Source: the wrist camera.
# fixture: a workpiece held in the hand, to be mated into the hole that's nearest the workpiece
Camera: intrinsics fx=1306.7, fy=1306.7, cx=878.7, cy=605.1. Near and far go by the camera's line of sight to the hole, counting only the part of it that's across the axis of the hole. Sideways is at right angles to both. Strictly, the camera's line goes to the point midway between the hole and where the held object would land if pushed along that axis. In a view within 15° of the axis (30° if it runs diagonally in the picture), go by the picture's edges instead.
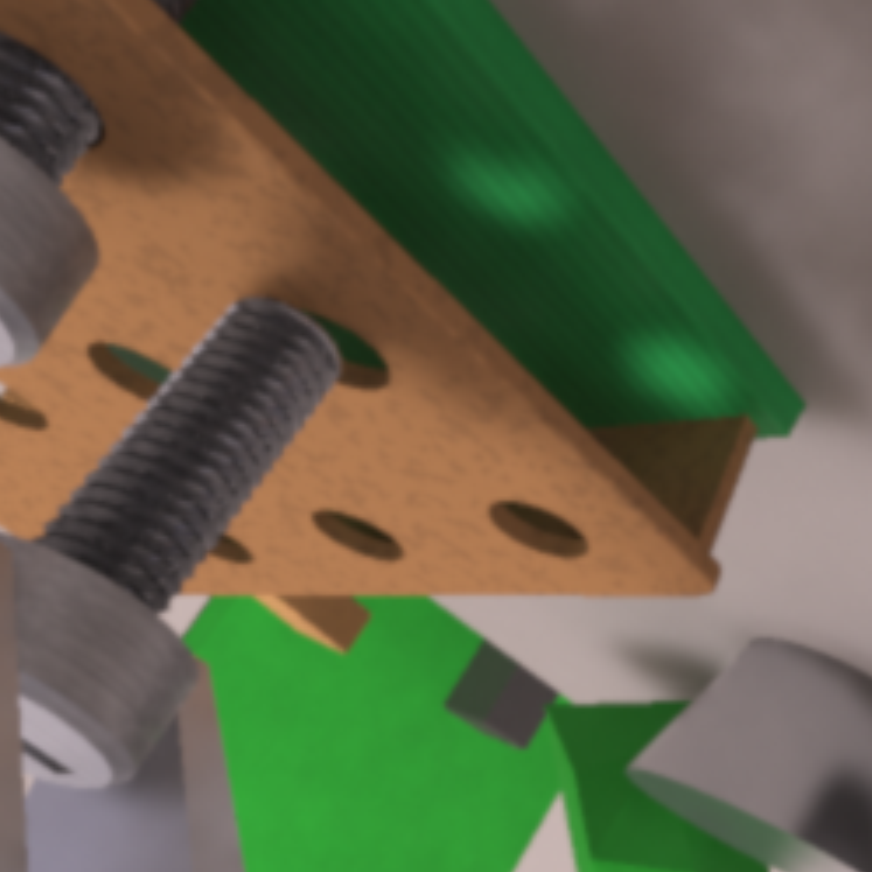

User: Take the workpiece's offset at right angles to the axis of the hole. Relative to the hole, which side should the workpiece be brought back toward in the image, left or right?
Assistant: Right
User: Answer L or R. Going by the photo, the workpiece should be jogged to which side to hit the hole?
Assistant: R
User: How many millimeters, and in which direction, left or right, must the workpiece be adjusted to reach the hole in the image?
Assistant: 4 mm, right
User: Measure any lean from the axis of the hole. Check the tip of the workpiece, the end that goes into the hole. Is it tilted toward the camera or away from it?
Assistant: Away from it
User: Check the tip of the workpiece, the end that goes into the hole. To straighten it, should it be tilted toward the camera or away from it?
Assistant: Toward the camera
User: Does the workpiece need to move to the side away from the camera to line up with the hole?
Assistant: Yes
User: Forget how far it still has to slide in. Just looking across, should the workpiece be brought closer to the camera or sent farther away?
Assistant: farther away
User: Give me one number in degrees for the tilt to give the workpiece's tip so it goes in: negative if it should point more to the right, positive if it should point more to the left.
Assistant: +6°
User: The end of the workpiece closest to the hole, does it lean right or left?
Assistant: It leans right.
